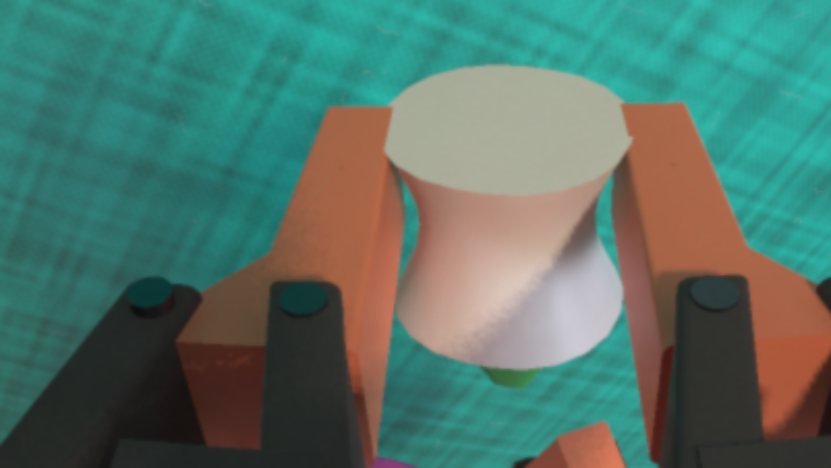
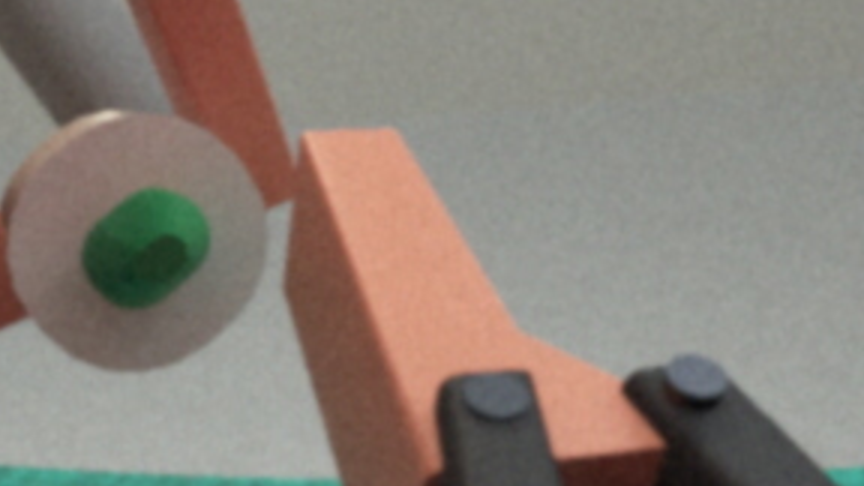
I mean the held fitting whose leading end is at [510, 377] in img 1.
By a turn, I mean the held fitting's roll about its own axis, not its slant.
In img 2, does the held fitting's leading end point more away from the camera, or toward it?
Toward
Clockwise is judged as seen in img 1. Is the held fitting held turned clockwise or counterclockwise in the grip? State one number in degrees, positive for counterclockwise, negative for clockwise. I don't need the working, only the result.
-17
